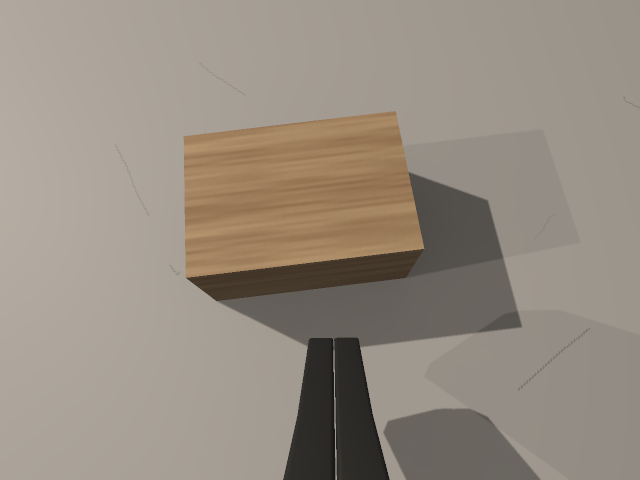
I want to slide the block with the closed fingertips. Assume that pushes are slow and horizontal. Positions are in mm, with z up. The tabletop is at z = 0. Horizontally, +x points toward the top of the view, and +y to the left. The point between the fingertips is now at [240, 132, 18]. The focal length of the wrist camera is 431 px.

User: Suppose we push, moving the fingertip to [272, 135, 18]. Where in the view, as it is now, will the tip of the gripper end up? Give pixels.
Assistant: [321, 203]

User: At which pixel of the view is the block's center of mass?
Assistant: [301, 211]

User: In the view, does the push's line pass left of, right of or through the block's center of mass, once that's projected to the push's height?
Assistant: Right of it

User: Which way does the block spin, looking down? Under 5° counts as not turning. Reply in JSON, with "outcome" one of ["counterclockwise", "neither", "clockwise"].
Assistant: {"outcome": "counterclockwise"}

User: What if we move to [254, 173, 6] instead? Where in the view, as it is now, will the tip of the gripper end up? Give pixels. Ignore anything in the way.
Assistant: [153, 300]
